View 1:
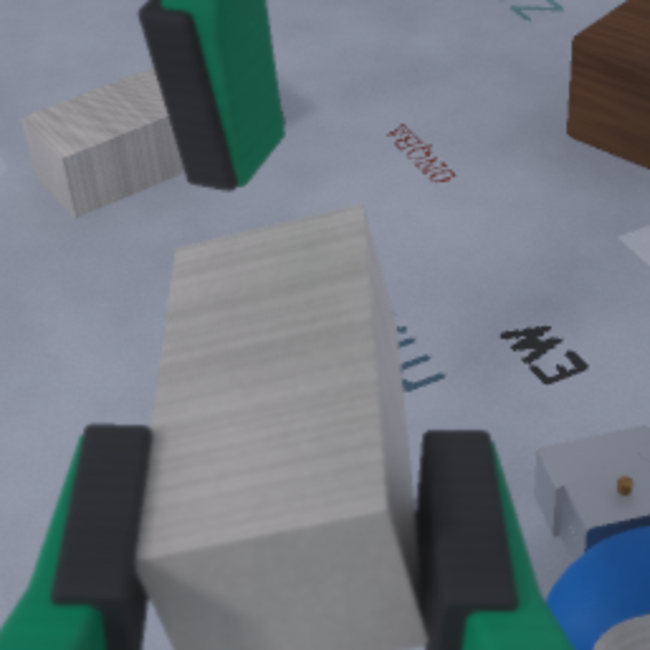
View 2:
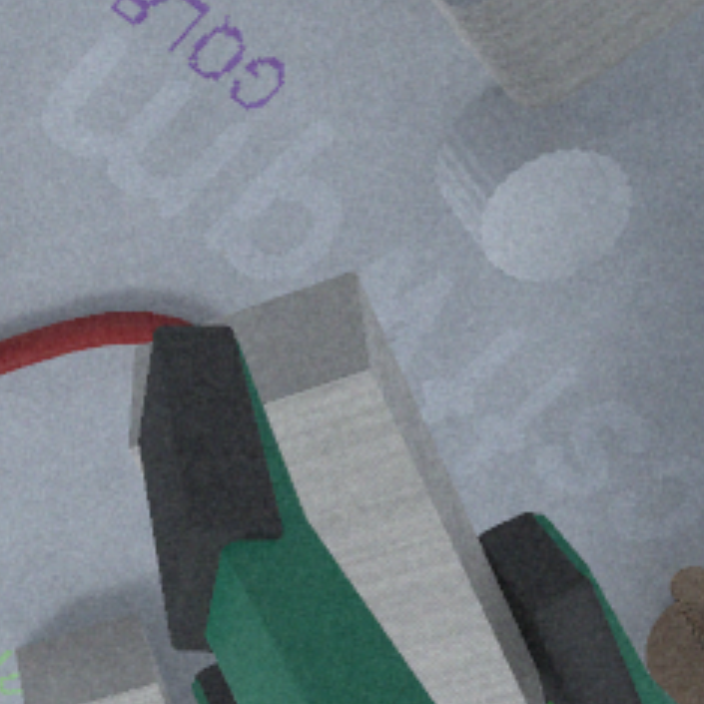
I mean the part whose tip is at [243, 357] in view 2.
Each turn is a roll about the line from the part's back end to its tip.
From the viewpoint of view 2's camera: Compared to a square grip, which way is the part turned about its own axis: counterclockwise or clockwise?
clockwise
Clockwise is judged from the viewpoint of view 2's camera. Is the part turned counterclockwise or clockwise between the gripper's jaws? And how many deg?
clockwise, 16.3°
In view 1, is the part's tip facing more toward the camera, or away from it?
away
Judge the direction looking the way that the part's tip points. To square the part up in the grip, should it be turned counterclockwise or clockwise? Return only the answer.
clockwise
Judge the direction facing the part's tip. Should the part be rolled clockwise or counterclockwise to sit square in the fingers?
counterclockwise
